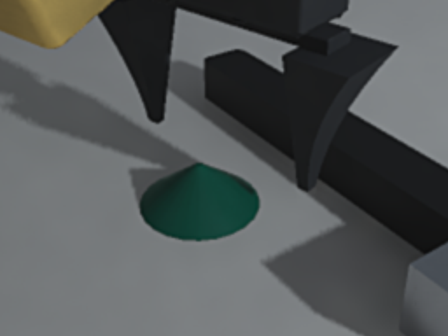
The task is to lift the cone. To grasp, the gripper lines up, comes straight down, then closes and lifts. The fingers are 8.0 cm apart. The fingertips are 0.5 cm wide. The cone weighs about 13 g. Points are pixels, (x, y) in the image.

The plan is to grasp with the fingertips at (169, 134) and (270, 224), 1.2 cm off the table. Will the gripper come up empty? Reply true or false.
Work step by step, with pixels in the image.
Way in: clear.
The fingers overlap it by 0.5 cm from their tips.
They meet a corner or a slope.
That's too steep for friction to hold.
Answer: true
